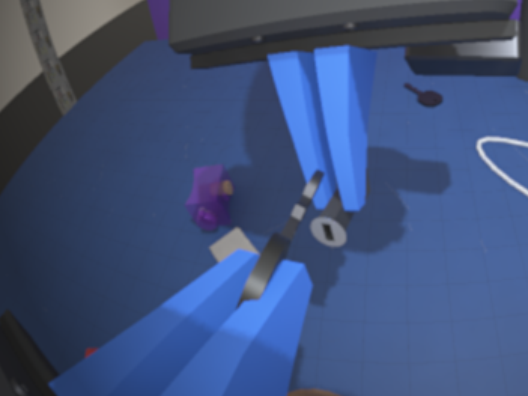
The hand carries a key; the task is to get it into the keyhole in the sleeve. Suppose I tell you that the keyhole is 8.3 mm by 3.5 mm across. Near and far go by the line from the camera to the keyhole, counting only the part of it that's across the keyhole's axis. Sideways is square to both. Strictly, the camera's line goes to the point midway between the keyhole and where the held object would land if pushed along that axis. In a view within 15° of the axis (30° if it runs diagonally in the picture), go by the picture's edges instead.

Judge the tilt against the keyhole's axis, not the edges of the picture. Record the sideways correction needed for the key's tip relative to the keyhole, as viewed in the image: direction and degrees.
Right, 5.3°
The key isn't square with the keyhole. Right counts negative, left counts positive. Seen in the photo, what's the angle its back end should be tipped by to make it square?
5.3°
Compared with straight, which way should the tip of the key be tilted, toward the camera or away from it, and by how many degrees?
Away from the camera, 8.6°
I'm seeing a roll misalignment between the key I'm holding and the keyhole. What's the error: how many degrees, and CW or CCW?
29.7° CW
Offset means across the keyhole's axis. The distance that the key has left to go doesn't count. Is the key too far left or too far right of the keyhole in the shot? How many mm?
Left, 12.7 mm
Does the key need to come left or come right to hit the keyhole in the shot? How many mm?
Right, 12.7 mm
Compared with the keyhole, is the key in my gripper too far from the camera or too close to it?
It's too close to the camera.
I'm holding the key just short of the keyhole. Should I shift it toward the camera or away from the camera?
I should shift it away from the camera.
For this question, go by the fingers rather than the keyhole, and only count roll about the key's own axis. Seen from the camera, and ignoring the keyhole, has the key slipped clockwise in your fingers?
Yes
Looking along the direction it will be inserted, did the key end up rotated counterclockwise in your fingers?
No
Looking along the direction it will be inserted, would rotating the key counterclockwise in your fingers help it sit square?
Yes
